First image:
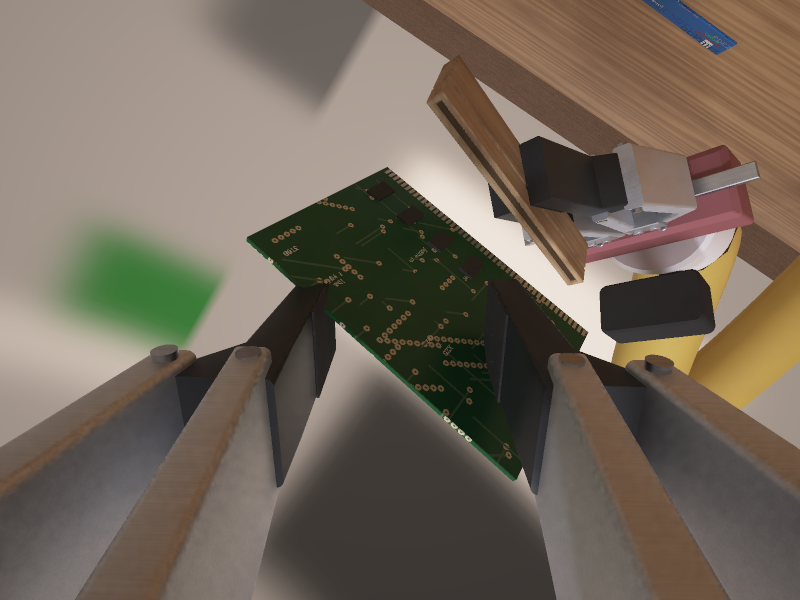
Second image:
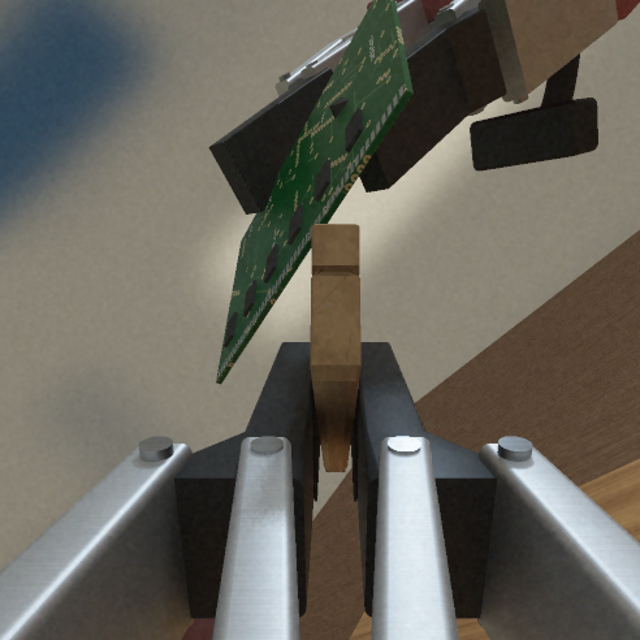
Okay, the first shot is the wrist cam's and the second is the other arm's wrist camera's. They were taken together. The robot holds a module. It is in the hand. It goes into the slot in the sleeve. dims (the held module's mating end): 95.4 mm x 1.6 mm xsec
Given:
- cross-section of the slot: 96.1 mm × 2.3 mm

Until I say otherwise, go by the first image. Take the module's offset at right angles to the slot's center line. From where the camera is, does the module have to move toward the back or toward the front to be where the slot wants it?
front
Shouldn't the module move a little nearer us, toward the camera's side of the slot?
Yes
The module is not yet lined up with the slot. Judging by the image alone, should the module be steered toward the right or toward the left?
Toward the right
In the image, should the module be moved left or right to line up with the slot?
Right
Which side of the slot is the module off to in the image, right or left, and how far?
Left, 8 mm
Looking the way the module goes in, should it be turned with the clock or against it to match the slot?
With it
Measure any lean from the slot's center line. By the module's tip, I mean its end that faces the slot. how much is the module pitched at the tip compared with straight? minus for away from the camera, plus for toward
-19°
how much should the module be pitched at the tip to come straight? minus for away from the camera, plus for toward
+19°
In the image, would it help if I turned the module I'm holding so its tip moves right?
No
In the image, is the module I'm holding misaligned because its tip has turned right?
Yes
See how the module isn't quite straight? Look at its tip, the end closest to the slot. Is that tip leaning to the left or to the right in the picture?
Right
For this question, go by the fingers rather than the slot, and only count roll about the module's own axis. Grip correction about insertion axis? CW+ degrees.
-27°
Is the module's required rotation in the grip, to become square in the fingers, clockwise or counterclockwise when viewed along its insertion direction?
Counterclockwise
